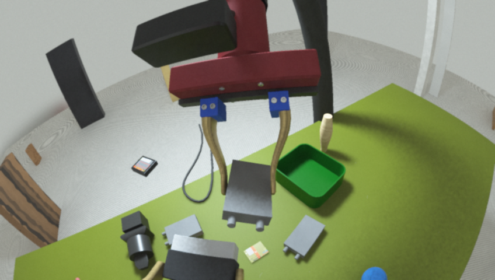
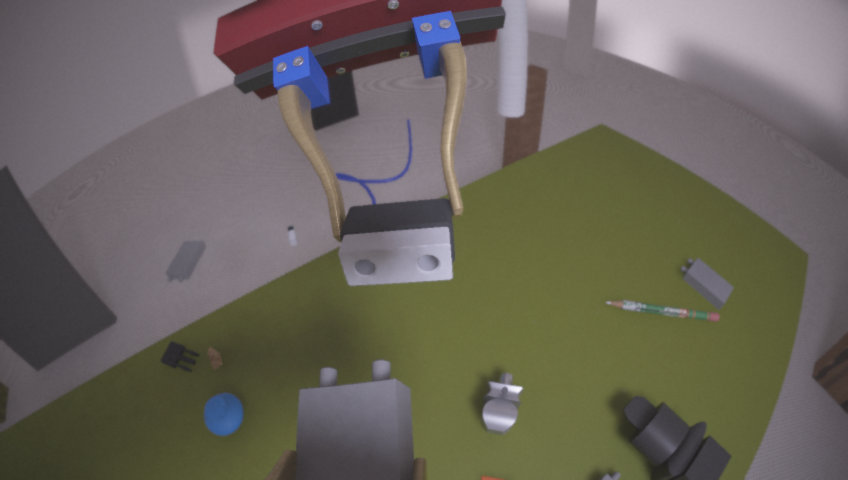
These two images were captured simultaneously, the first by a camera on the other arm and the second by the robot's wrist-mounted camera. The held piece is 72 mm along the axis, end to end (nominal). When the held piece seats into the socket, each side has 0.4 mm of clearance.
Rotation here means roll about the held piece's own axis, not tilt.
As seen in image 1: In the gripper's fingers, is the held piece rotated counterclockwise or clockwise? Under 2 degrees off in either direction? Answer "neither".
clockwise

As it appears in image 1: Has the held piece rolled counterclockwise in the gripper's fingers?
no

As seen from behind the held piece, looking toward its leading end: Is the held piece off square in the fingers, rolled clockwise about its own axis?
no

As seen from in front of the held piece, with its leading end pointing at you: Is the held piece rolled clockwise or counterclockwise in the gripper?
clockwise
